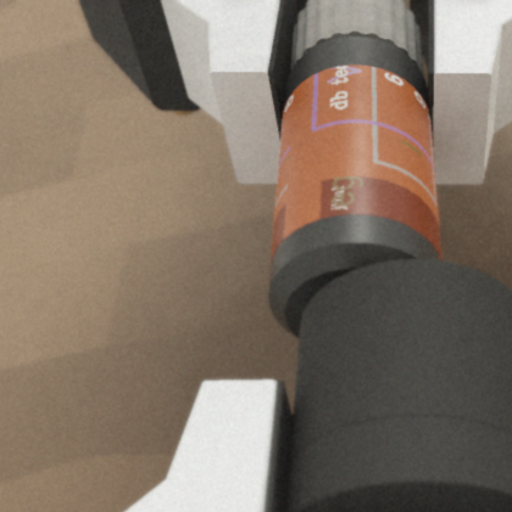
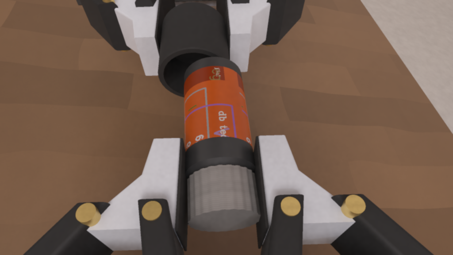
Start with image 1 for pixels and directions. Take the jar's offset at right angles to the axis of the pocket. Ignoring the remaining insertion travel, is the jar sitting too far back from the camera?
No.
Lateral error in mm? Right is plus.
-7 mm
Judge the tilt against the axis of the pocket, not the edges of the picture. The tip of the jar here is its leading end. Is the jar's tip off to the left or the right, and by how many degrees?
The right, 1.6°
